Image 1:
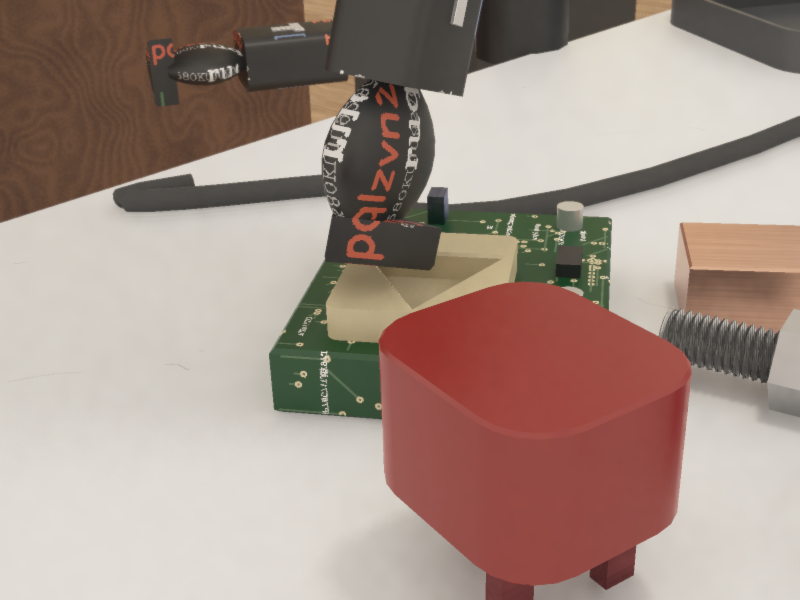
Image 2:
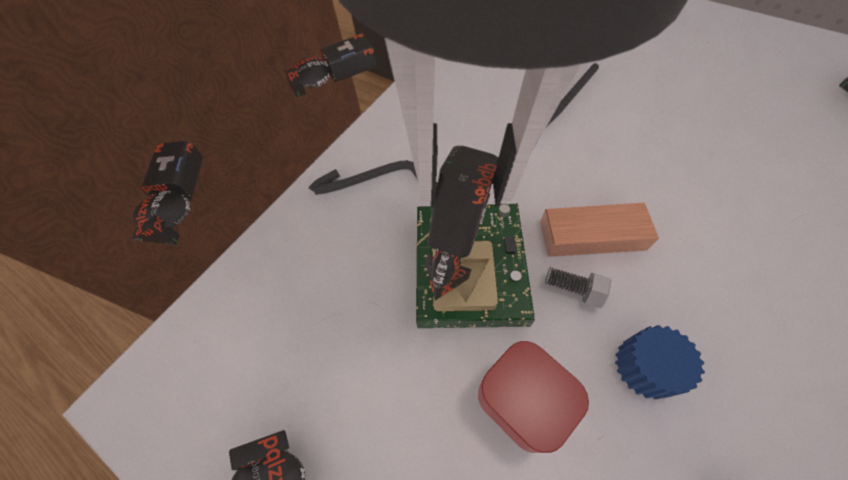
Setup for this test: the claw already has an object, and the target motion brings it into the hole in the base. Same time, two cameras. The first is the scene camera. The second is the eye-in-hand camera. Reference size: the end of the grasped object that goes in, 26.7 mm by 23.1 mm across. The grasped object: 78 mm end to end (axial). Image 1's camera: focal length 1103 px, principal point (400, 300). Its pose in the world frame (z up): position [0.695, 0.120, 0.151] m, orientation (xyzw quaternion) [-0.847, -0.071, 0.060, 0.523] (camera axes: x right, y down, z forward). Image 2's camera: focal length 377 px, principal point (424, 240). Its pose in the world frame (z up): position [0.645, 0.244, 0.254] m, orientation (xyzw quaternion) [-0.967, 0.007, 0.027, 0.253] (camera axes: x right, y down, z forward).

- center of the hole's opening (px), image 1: (426, 269)
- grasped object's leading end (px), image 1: (362, 257)
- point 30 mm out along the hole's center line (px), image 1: (424, 138)
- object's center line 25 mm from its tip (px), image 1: (384, 141)
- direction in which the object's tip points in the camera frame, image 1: [-0.19, 0.96, 0.20]
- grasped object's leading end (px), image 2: (442, 281)
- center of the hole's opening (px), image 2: (463, 272)
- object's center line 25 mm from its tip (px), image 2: (450, 251)
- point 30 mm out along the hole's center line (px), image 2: (465, 248)
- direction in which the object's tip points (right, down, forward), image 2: [-0.12, 0.72, 0.69]
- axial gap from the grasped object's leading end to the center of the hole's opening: 5.8 mm
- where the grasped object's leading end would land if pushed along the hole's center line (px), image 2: (442, 285)
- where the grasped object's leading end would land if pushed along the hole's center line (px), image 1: (363, 282)

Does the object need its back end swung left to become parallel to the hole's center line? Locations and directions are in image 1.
yes

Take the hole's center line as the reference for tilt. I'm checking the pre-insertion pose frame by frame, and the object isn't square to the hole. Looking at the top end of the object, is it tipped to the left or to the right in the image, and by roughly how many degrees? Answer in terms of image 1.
To the right, about 13°

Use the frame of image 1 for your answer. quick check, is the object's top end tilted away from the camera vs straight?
yes

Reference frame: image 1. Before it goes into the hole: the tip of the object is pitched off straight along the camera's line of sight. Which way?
Toward the lens

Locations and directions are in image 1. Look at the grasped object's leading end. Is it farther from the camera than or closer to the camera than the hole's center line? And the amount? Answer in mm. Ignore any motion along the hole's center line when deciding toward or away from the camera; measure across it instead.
5.5 mm closer

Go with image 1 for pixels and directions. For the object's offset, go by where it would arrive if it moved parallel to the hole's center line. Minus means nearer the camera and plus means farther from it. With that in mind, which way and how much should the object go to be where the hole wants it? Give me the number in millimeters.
+5.5 mm

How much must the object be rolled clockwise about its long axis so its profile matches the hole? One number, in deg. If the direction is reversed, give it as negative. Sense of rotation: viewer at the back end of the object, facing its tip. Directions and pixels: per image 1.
-20

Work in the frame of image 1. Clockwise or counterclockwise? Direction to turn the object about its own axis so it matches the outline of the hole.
counterclockwise

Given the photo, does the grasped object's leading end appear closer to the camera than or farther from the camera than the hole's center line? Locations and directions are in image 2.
closer

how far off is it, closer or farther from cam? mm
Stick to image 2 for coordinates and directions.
closer, 9.0 mm
